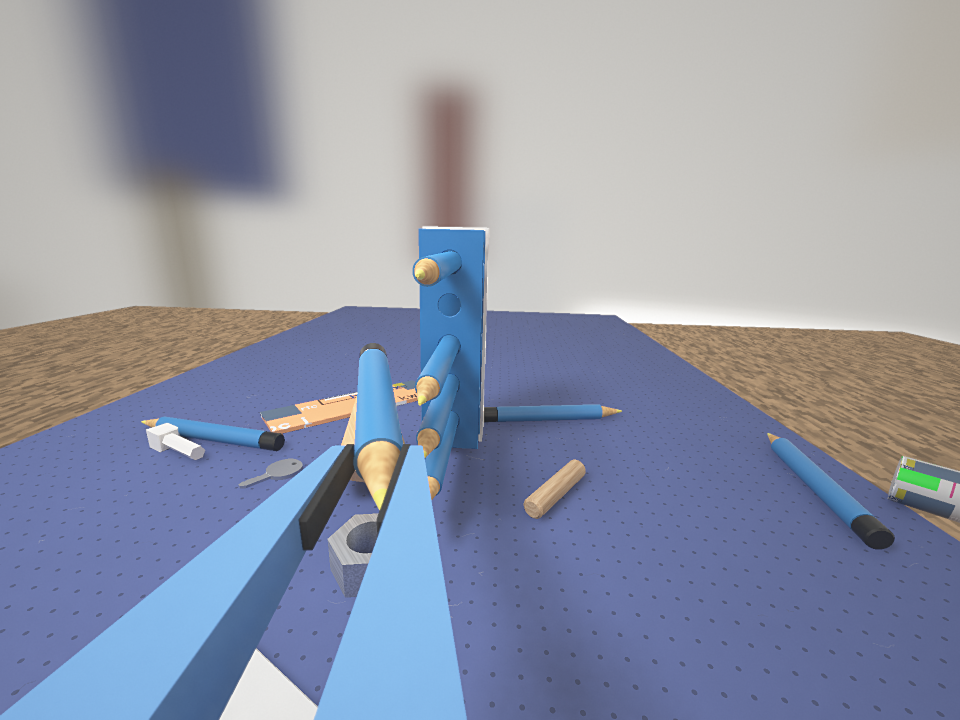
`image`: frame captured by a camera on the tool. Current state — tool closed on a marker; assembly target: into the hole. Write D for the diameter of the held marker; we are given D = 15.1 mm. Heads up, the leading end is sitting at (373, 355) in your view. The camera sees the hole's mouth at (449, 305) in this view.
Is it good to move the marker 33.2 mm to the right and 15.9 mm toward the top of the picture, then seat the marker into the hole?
Not yet. Tilt the marker's tail end 18° to the left, pivoting on its leading end. Then make that move, and slide it straight in.
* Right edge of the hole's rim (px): (460, 305)
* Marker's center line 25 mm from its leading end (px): (374, 368)
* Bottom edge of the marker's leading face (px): (373, 366)
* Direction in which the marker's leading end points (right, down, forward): [-0.24, -0.28, 0.93]
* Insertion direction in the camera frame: [0.07, -0.29, 0.95]
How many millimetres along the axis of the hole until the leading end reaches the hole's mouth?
Unclear when looking along the axis: about 67 to 100 mm. A look from the side would help.
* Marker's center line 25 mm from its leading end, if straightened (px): (358, 368)
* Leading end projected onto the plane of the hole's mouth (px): (406, 325)
